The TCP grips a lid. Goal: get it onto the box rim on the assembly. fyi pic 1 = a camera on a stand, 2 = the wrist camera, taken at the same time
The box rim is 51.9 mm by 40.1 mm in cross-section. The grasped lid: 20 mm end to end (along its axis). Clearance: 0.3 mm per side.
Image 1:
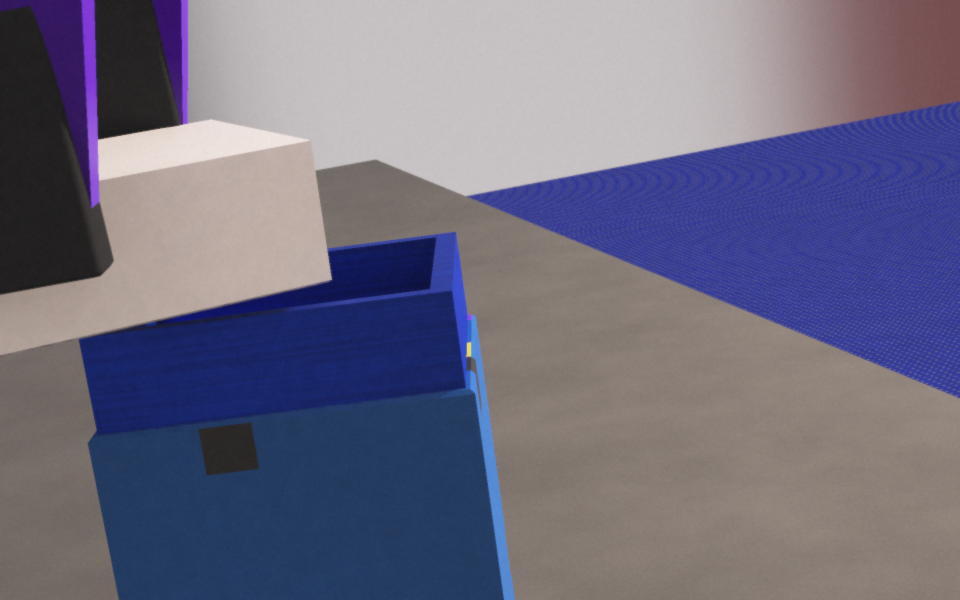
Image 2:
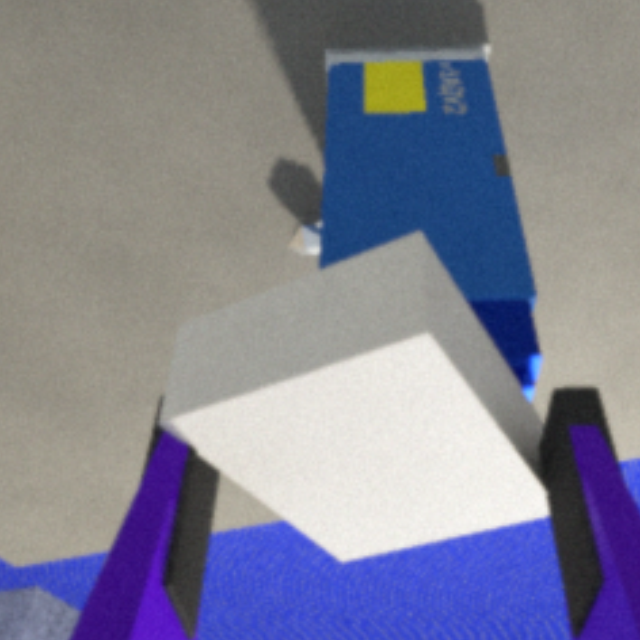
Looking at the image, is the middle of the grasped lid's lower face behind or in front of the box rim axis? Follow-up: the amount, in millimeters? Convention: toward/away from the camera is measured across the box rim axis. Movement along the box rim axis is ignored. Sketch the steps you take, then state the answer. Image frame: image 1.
Image 1: leading end at [93, 299], box rim at [281, 281]
Image 2: leading end at [374, 374], box rim at [425, 436]
Let g be the gap along the axis, d the offset away from image 1's camera, and s the offset to the right in image 1
s ≈ -27.0 mm
In image 1 it looks 1.6 mm out along the axis: 0.98 g + 0.21 d + 0.01 s = 1.6
In image 2 it looks -8.5 mm across the axis (right is positive): 0.99 d + 0.13 s = -8.5
Solving: g = 3.0 mm, d = -5.0 mm
Answer: 5.0 mm in front
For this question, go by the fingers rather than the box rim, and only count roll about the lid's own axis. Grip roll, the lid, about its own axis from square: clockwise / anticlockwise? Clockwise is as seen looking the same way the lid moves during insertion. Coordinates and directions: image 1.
anticlockwise
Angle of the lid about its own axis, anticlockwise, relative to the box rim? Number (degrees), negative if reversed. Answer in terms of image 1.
27
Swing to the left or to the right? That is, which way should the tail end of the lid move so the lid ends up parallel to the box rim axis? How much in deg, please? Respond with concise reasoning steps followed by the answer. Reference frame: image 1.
Leading end at [93, 299]
10 mm back along its center line: [81, 231]
If it were straight, that would be at [80, 231]
The difference has a component of 0.5 px to the right
At about 7.25 px/mm, that's 0.5 / 7.25 = 0.1 mm
Its tail end leans asin(0.1 / 10) = 1° that way, so its leading end points to the left
Answer: 1° left
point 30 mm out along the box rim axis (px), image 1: [248, 80]
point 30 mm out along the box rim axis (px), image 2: [435, 577]
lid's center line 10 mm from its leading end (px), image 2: [375, 421]
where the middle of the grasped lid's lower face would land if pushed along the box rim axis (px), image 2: [374, 361]
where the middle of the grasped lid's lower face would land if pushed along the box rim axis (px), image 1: [97, 320]
